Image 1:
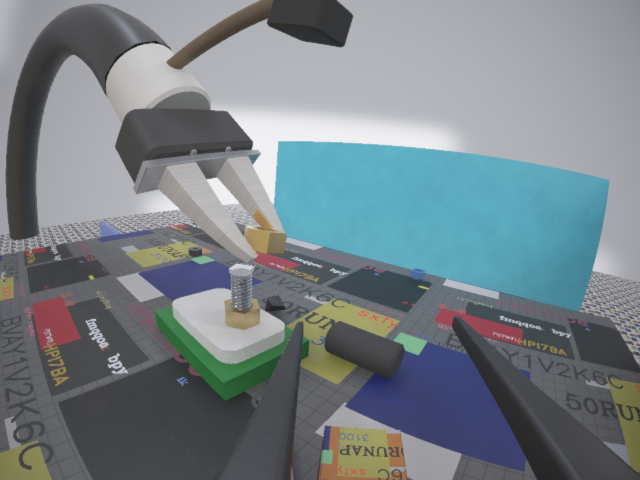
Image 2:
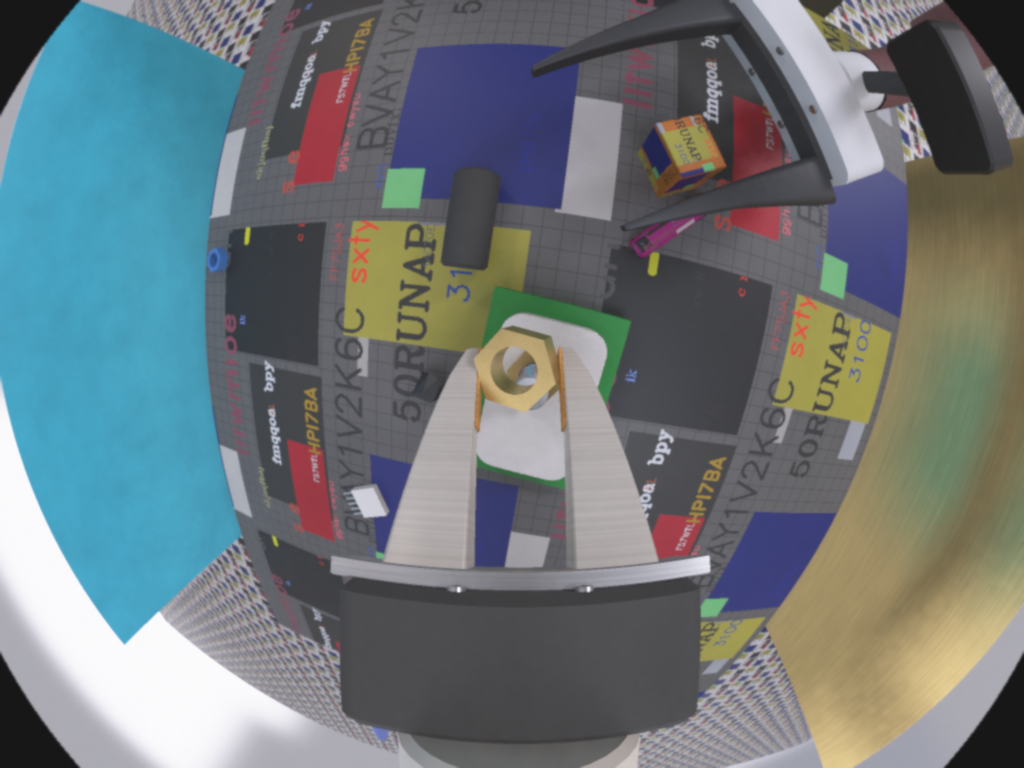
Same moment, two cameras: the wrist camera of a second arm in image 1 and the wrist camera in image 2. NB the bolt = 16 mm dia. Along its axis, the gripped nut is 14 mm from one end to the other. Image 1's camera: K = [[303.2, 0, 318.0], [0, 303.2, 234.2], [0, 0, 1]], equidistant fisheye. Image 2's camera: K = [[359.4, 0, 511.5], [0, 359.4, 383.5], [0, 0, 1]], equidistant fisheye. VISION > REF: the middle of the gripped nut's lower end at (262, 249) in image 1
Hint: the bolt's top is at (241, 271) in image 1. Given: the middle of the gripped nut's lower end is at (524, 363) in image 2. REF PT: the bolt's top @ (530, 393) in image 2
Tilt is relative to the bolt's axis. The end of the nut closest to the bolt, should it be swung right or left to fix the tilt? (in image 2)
It should be swung left.

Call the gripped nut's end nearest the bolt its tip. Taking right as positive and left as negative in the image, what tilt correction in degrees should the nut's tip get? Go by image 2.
-10°

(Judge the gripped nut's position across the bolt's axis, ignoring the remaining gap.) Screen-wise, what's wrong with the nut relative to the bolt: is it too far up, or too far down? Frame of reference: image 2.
It's too far up on the screen.

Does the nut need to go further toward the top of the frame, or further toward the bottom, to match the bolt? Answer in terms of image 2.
Further toward the bottom

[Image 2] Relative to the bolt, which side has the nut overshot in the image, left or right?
Left

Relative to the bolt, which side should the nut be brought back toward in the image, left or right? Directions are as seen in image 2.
Right
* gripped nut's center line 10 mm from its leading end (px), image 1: (264, 234)
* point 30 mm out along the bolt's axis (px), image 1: (241, 230)
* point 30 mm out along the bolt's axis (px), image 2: (524, 417)
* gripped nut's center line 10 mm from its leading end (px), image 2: (516, 369)
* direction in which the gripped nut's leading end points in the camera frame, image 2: [0.29, -0.23, 0.93]
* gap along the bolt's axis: 20.0 mm
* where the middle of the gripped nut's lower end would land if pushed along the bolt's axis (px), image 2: (528, 354)
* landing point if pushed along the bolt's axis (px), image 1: (261, 277)

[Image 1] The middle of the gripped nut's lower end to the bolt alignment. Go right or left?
left

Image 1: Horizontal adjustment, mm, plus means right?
-14.4 mm

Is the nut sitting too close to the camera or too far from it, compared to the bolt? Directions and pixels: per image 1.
Too close

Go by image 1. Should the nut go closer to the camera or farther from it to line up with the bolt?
Farther
